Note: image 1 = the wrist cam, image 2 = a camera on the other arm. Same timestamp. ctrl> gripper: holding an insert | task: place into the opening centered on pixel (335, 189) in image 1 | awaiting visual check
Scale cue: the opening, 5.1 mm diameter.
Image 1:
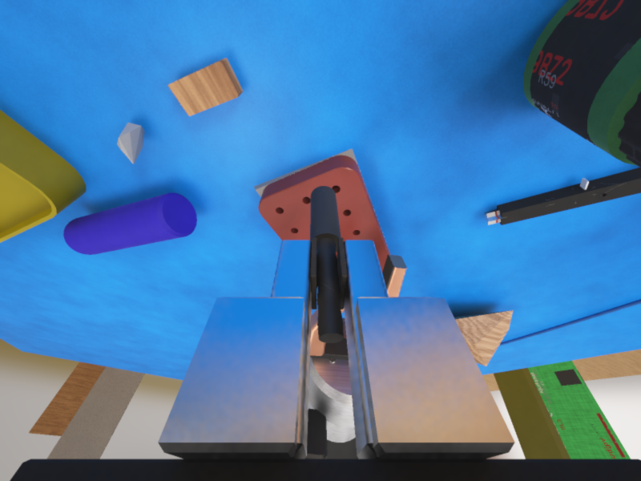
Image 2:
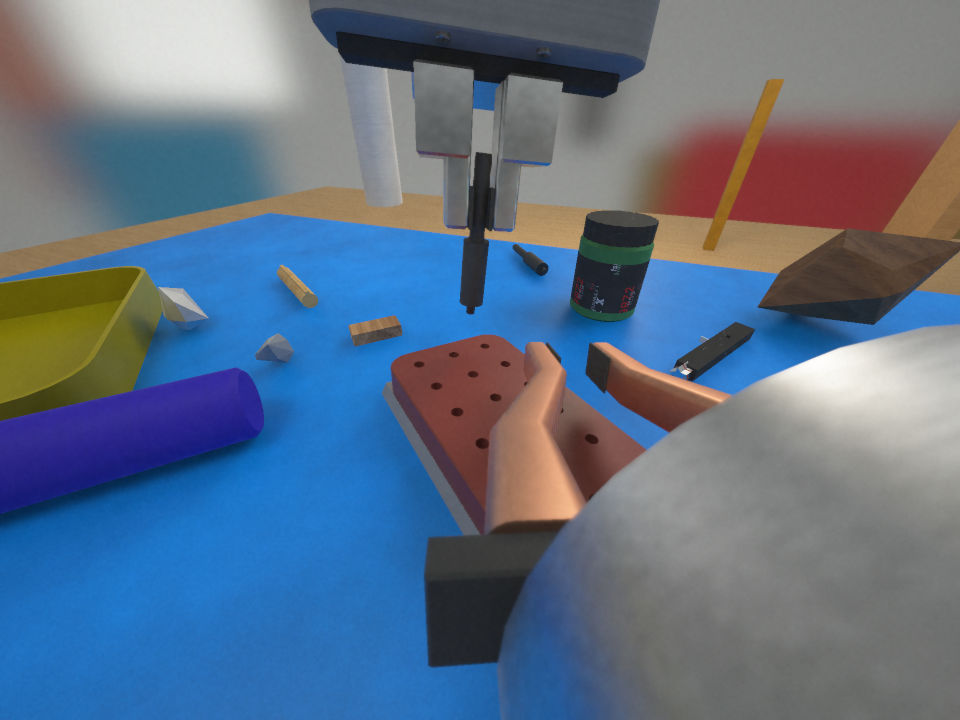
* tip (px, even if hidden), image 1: (322, 189)
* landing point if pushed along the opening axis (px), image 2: (469, 337)

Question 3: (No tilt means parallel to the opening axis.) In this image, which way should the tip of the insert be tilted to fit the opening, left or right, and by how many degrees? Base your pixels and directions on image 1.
Right, 2 degrees

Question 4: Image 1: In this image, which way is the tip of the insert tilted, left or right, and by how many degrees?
Left, 2 degrees
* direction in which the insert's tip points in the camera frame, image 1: [-0.02, -0.71, 0.70]
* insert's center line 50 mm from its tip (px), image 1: (327, 271)
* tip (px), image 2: (470, 312)
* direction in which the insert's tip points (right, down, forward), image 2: [-0.11, 0.84, 0.53]
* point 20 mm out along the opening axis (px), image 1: (337, 211)
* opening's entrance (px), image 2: (484, 346)
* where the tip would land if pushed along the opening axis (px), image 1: (322, 174)
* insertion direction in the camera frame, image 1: [0.01, -0.72, 0.70]
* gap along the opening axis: 1.5 cm

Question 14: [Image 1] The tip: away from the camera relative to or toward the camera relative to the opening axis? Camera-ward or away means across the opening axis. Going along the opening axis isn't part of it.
toward
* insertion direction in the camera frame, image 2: [-0.08, 0.84, 0.54]
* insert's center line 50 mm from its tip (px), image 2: (478, 212)
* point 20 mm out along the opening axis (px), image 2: (487, 312)

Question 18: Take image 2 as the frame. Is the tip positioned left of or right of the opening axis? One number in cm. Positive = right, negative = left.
-0.9

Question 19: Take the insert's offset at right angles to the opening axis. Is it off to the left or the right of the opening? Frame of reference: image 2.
left
